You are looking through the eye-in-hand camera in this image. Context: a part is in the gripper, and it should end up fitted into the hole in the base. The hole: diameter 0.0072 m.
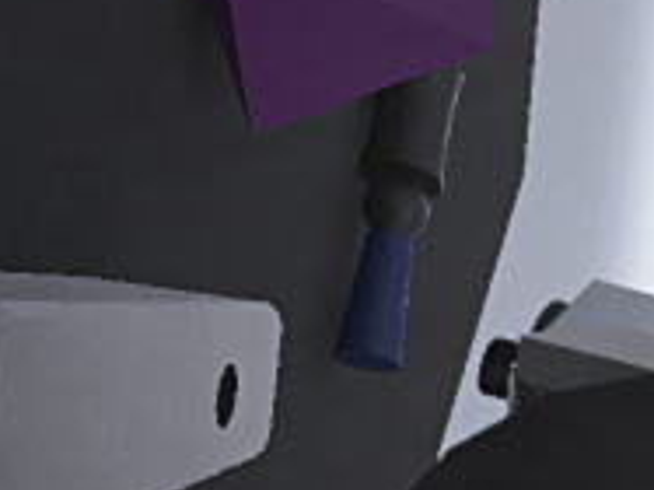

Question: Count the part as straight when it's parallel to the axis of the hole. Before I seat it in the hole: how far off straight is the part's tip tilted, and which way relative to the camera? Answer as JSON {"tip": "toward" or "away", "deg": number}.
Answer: {"tip": "away", "deg": 13}

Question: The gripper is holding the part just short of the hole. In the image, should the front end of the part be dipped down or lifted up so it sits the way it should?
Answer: down

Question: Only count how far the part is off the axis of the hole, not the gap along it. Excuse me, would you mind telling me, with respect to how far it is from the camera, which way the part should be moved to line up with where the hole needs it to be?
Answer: Farther from the camera

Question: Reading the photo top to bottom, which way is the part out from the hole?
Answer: Toward the top

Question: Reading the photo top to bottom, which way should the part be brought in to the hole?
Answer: Toward the bottom

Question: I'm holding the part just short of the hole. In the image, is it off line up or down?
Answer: up
